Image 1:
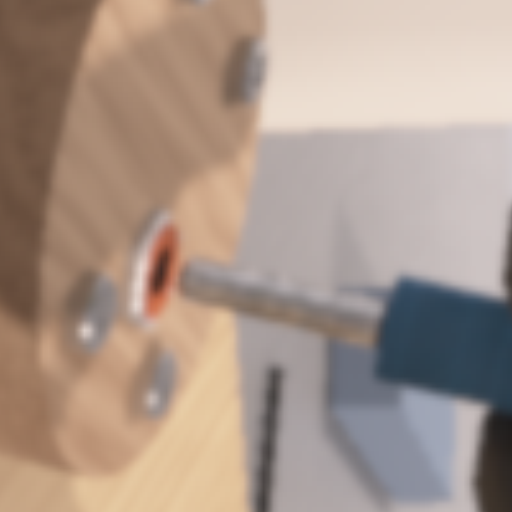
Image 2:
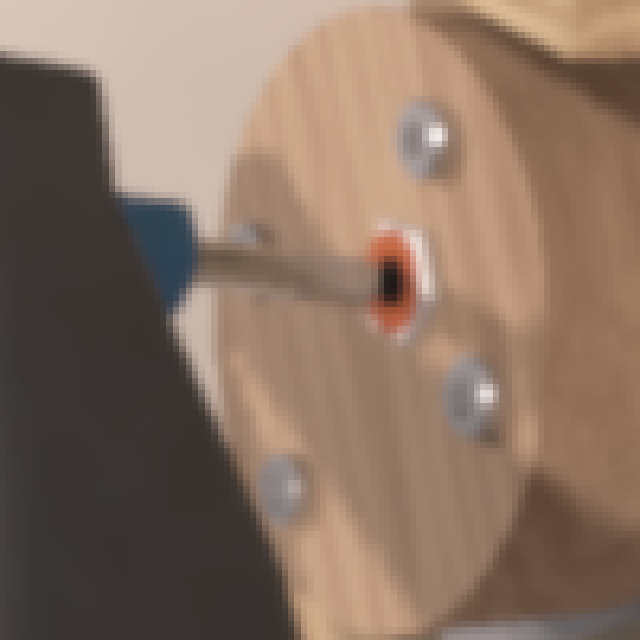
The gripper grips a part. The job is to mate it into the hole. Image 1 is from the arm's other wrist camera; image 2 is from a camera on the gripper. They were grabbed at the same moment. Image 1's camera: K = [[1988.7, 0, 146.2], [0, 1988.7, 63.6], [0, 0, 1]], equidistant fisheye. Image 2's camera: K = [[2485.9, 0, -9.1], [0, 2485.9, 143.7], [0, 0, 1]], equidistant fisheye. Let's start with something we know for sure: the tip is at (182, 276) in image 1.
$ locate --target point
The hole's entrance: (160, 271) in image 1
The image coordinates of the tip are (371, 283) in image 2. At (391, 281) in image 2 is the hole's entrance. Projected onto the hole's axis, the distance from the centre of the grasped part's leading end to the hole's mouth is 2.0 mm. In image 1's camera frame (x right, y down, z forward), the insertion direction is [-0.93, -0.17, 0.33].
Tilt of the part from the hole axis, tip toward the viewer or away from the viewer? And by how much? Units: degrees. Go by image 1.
Toward, 7 degrees
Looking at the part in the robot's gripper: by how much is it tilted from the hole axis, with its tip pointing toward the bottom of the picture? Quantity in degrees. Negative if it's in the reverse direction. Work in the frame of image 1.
-2
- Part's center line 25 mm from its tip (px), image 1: (467, 345)
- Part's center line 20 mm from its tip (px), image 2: (149, 256)
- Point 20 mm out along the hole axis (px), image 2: (174, 287)
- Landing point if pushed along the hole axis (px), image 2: (392, 282)
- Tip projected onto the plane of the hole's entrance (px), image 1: (160, 271)
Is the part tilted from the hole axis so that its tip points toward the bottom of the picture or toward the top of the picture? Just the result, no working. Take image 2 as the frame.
Down
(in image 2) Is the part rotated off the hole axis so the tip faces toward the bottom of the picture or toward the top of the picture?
Down
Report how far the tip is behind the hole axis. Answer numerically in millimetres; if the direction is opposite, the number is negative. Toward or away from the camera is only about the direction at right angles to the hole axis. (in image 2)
-0.1
